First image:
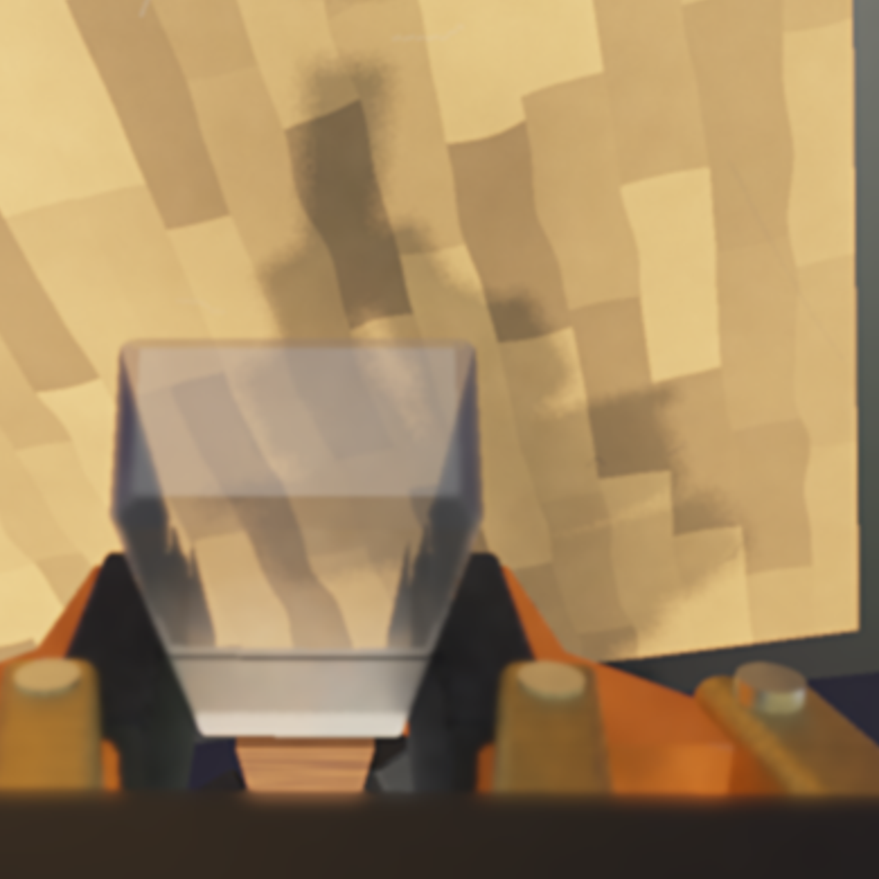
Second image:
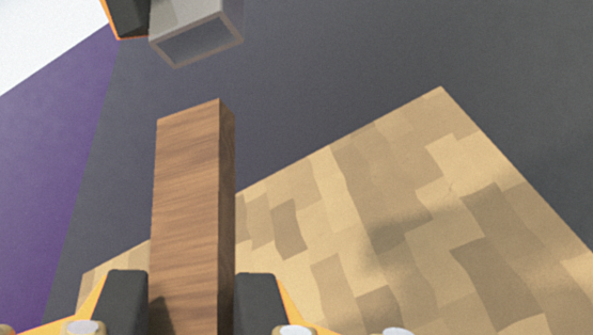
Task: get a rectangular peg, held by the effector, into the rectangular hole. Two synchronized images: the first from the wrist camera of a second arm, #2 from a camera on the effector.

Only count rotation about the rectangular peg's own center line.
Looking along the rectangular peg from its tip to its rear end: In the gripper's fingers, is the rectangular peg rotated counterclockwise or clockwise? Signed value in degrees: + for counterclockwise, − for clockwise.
-32
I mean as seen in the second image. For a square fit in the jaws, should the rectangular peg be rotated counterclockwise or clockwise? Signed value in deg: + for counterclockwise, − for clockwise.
-32
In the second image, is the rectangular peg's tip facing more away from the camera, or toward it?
Away
